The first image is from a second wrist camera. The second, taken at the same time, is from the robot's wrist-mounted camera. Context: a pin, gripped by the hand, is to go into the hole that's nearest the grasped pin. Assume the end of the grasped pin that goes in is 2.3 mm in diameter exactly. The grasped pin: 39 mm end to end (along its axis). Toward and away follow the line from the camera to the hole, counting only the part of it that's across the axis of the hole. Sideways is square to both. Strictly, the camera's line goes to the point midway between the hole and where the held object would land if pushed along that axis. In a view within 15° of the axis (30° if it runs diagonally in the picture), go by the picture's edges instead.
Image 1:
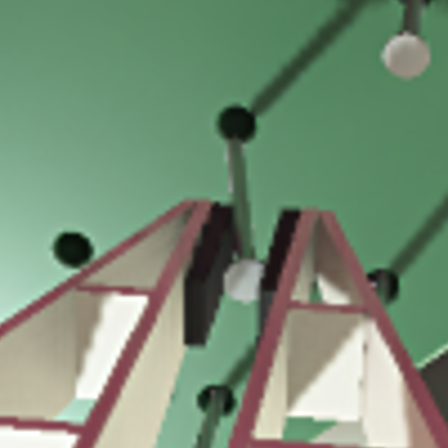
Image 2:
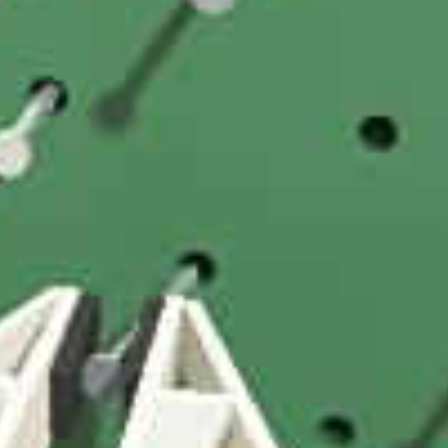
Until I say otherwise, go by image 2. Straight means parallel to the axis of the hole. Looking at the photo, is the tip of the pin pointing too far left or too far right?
It's pointing too far right.
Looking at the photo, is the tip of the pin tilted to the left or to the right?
To the right.
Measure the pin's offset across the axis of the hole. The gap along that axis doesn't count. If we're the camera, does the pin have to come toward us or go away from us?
away from us
